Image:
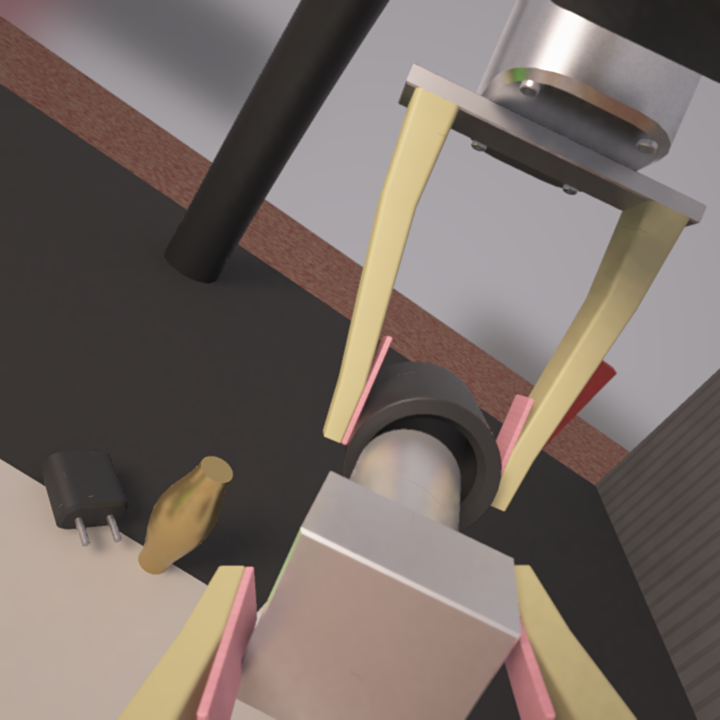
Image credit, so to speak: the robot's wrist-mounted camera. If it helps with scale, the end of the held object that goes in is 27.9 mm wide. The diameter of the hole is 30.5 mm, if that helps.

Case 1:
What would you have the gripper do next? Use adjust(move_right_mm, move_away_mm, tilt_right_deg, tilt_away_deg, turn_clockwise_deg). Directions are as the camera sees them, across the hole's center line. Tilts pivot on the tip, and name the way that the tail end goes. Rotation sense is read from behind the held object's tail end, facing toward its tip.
adjust(3.9, 1.4, 9, 2, 0)
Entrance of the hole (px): (422, 472)
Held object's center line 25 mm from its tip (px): (396, 524)
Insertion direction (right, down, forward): [0.02, -0.27, 0.96]
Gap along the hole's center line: 3 mm
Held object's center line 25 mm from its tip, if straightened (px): (415, 525)
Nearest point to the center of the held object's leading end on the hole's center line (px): (423, 477)
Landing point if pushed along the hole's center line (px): (407, 470)
